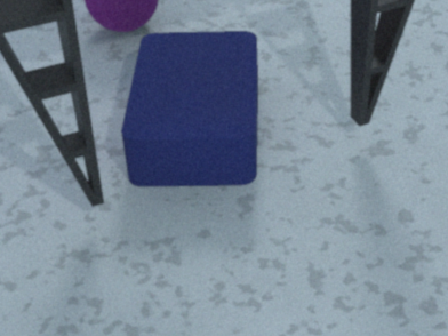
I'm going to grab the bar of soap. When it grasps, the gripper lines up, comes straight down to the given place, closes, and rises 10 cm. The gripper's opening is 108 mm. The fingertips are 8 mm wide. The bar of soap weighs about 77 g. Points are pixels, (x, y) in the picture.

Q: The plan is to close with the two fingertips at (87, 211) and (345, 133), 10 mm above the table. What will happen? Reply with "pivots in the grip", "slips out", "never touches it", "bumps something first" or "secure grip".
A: slips out
